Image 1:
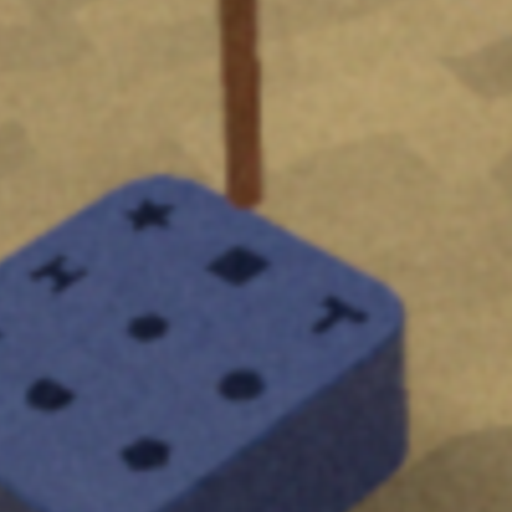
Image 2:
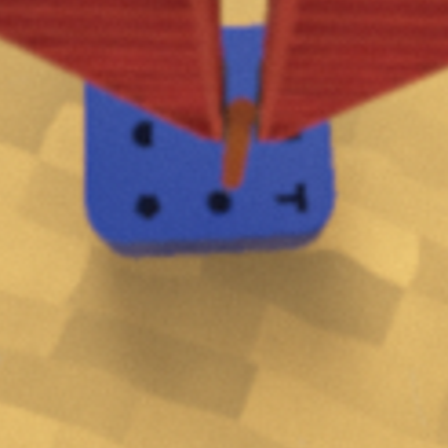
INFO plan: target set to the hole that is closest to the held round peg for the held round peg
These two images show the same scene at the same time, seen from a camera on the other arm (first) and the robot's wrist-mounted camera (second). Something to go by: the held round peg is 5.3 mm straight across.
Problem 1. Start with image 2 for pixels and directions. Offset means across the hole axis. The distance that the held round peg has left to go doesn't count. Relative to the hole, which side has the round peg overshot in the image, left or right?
Right
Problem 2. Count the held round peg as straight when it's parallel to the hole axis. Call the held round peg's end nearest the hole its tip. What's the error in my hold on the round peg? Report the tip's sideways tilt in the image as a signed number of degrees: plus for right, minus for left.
-2°
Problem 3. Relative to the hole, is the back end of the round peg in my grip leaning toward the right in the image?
Yes
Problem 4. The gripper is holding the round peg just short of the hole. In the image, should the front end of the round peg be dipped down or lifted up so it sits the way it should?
down
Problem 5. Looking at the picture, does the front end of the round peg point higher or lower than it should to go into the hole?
higher
